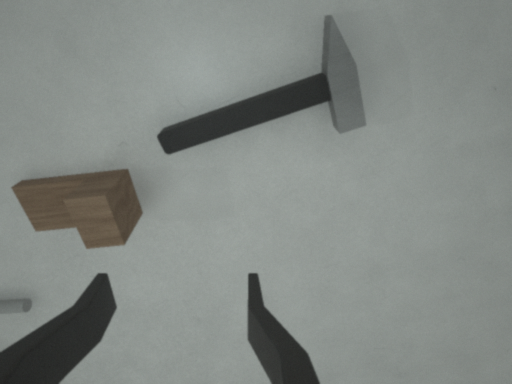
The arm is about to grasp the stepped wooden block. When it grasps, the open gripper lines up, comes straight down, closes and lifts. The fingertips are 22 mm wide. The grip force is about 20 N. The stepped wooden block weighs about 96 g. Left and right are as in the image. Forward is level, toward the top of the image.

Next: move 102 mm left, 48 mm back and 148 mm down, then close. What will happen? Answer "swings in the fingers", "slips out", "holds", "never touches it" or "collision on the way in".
holds
